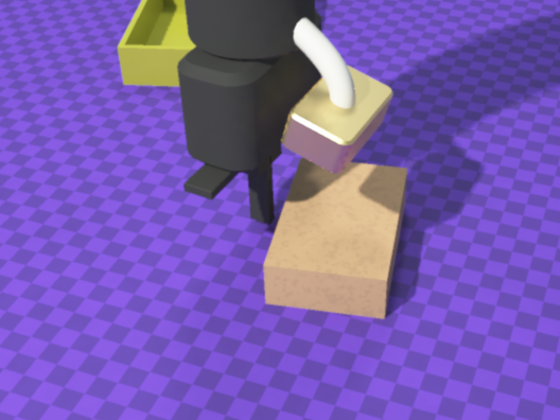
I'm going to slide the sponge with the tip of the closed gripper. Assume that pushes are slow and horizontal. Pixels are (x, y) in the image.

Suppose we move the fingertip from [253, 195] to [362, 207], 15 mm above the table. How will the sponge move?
It slides, and turns clockwise by about 35° (seen from above).
